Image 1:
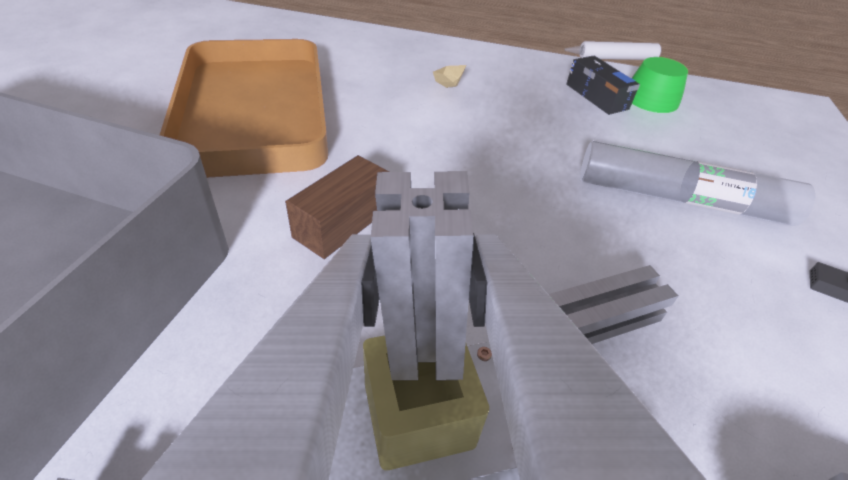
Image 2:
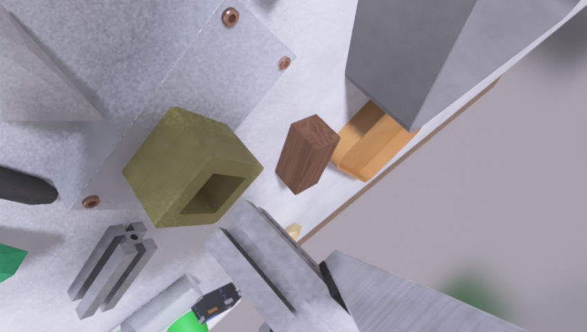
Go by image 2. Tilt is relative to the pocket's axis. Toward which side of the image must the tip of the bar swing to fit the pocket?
Right
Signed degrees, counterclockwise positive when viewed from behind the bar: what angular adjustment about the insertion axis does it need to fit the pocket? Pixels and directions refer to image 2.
+14.8
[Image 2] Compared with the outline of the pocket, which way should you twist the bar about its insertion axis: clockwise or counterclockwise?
Twist it counterclockwise.
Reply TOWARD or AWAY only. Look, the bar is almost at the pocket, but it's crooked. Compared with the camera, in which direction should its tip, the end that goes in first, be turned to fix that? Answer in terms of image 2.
TOWARD
